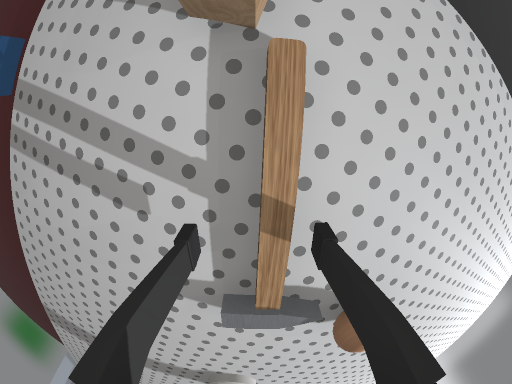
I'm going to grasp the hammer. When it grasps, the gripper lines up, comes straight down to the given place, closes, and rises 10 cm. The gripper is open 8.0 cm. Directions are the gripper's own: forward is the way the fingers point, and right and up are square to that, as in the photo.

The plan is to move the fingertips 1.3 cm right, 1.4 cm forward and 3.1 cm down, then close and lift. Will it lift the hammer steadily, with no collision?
Yes

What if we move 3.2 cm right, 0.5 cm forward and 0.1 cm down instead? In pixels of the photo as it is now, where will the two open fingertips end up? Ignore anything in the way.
(245, 236) and (350, 232)
